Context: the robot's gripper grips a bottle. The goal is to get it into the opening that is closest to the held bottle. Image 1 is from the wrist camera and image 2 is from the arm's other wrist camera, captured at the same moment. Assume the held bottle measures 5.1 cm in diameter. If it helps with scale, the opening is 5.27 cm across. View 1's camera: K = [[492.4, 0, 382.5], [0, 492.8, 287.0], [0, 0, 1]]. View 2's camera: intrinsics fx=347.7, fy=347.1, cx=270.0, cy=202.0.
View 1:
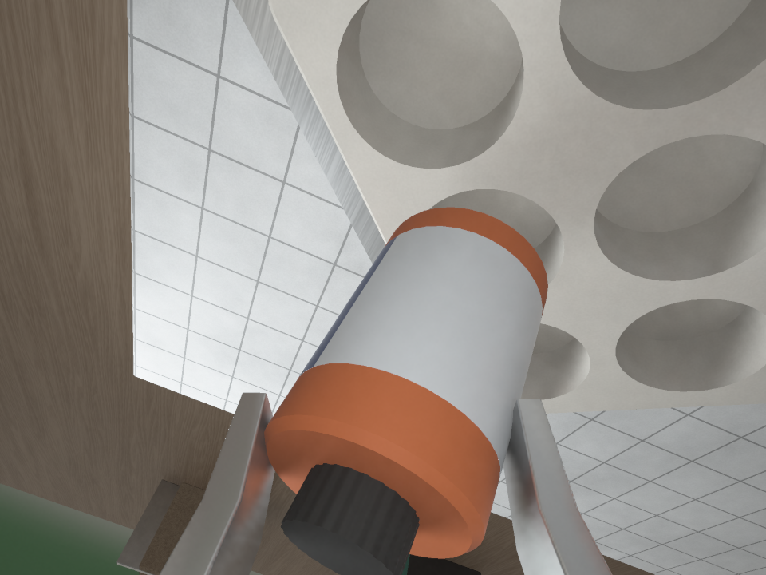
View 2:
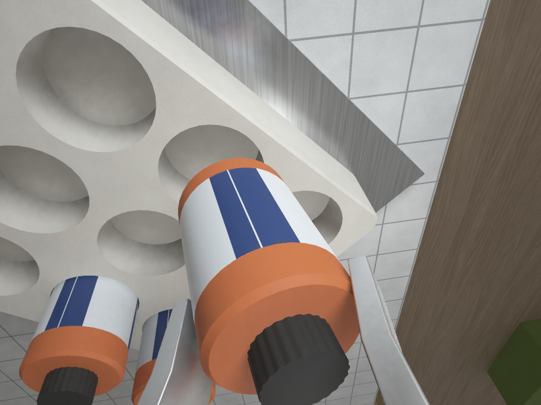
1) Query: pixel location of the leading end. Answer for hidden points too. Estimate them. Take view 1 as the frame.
[464, 273]
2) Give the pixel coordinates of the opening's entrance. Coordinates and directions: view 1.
[485, 253]
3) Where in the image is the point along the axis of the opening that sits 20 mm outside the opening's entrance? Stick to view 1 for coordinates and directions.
[481, 292]
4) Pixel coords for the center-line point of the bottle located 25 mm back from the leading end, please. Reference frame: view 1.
[439, 329]
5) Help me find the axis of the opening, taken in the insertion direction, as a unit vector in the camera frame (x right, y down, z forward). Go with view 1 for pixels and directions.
[0.21, -0.68, 0.71]
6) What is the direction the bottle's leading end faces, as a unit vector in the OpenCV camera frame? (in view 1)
[0.39, -0.65, 0.66]
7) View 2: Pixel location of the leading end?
[234, 206]
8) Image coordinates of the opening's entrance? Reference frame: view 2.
[212, 173]
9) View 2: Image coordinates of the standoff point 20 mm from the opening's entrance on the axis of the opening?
[212, 197]
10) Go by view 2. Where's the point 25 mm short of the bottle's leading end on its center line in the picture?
[247, 238]
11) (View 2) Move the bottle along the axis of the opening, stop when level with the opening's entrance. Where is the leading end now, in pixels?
[232, 179]
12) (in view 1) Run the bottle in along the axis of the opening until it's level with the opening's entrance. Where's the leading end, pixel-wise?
[470, 232]
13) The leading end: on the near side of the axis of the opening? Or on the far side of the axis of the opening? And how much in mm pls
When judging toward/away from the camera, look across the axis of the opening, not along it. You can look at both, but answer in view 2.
4.6 mm to the far side
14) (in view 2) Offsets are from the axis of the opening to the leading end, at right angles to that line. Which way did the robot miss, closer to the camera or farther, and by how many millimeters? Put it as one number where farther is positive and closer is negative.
+4.6 mm
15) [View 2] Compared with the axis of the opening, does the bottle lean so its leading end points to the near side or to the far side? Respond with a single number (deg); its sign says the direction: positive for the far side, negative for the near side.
6
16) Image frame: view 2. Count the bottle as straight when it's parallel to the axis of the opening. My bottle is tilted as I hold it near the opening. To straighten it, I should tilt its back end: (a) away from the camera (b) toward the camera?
a
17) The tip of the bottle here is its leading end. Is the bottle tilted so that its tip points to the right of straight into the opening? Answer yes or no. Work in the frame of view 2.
no
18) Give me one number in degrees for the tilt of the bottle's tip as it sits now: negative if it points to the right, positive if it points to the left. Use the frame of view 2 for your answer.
+10°
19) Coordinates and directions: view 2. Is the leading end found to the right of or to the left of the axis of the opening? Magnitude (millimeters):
9.6 mm right
